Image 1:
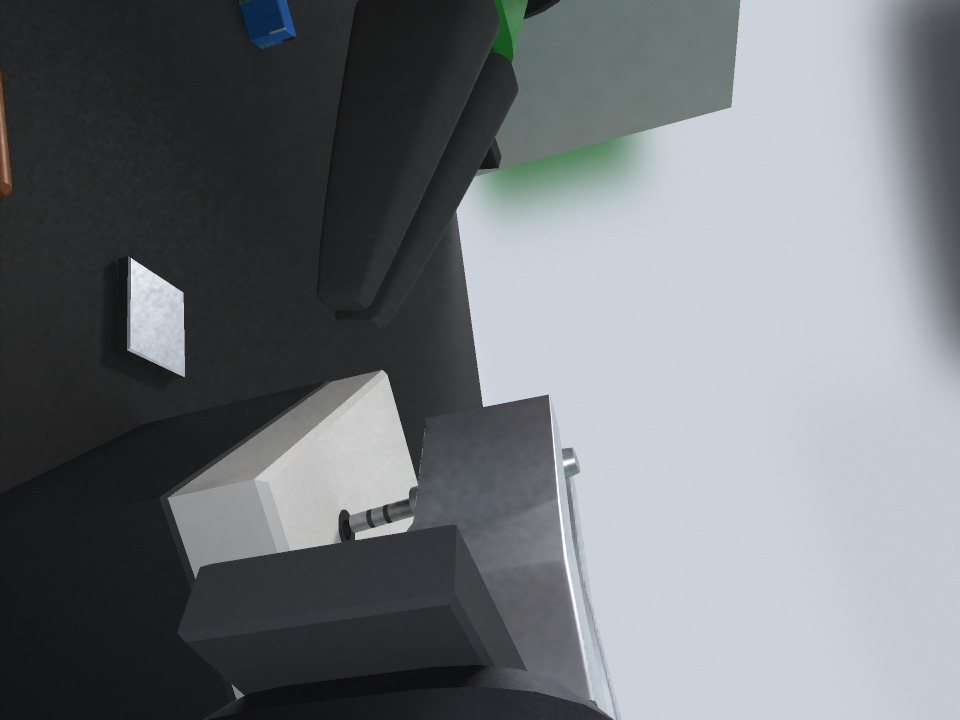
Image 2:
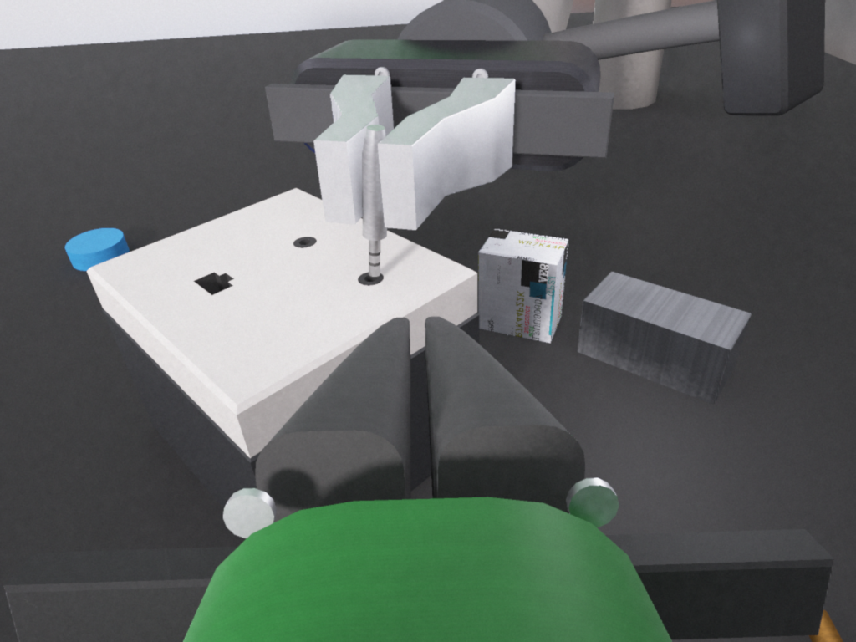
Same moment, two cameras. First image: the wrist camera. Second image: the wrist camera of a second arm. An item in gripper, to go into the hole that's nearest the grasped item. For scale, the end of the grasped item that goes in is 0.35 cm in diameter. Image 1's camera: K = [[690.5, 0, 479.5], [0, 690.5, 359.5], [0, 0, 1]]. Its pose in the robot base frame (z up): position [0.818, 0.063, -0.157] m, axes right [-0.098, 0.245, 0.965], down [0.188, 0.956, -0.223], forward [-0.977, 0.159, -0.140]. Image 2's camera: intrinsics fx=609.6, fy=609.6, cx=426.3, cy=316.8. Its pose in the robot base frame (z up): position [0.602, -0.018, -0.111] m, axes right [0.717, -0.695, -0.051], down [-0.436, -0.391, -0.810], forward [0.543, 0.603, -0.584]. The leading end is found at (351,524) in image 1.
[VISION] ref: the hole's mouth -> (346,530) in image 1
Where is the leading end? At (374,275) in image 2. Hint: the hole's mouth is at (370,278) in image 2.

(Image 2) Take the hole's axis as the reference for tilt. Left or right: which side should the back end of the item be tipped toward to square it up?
Left

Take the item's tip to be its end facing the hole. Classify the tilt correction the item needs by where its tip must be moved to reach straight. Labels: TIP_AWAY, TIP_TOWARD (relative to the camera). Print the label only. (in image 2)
TIP_TOWARD

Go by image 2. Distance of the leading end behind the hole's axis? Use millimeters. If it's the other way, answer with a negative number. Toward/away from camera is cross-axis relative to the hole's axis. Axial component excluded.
-0.6

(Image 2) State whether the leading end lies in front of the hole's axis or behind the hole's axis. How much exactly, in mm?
In front, 0.6 mm

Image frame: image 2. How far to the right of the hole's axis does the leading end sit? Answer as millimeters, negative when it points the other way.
+1.2

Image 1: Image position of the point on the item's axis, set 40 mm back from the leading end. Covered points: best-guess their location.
(547,468)

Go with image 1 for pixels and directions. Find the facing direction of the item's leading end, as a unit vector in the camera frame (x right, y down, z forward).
[-0.93, 0.31, 0.21]

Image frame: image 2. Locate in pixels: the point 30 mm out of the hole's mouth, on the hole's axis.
(359,186)

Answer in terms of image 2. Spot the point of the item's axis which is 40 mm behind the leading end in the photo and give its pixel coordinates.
(375,147)

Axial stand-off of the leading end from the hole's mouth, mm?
1.4 mm

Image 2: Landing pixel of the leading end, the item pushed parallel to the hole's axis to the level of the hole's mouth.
(374,279)

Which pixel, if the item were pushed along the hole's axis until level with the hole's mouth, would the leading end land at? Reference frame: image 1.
(344,525)

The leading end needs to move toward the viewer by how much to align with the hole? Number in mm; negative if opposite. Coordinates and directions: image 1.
-1.0

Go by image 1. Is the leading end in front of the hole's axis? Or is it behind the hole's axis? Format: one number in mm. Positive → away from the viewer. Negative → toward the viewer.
-1.0
